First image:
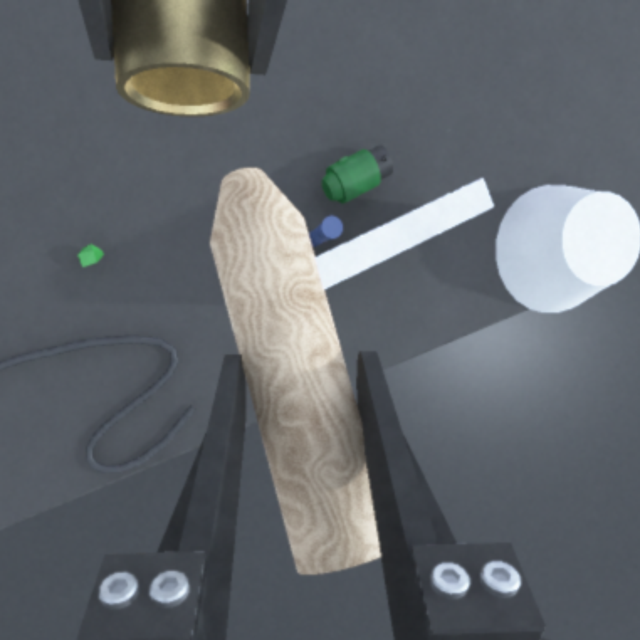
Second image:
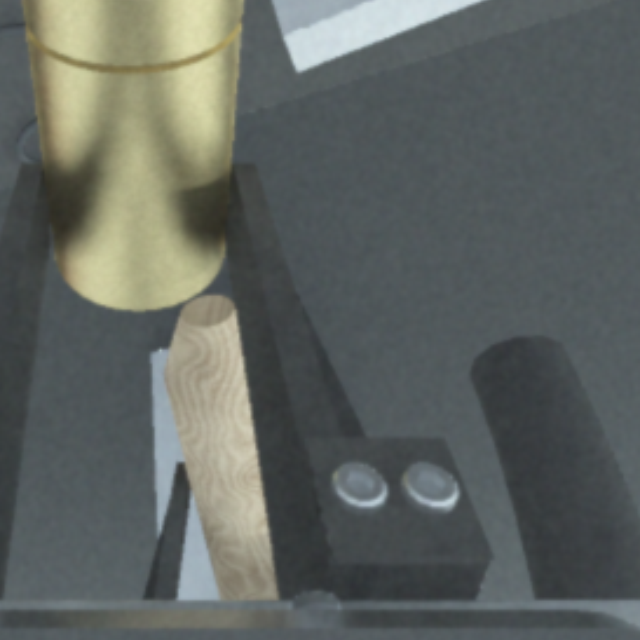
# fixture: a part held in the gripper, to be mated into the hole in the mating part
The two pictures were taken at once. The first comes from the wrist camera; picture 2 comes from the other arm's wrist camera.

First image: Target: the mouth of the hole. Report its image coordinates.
[184, 92]
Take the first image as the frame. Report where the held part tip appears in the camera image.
[242, 179]
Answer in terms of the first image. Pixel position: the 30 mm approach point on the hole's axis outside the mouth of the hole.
[189, 196]
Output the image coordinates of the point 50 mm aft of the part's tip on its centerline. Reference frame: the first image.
[284, 332]
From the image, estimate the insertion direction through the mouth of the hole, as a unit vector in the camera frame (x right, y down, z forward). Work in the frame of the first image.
[-0.02, -0.99, -0.11]
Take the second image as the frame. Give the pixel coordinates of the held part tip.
[207, 310]
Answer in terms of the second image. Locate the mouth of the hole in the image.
[139, 245]
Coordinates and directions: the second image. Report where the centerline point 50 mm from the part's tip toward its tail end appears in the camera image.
[238, 456]
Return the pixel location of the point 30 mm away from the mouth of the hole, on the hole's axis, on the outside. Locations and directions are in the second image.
[141, 328]
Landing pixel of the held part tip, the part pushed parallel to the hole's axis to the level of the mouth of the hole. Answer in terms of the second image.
[211, 241]
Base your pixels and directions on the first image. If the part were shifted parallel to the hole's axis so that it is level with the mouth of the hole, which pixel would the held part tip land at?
[239, 97]
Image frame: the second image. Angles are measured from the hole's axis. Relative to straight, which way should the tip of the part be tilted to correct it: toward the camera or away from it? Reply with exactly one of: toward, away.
toward
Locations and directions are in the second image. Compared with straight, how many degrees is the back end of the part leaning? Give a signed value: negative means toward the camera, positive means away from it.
-14.4°
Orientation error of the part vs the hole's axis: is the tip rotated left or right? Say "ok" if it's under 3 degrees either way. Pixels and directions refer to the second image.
left
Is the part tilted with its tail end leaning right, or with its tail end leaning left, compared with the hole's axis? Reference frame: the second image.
right
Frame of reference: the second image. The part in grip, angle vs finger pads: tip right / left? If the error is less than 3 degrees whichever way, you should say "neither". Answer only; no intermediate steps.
left
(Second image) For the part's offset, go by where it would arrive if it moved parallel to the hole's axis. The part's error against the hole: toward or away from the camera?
Away
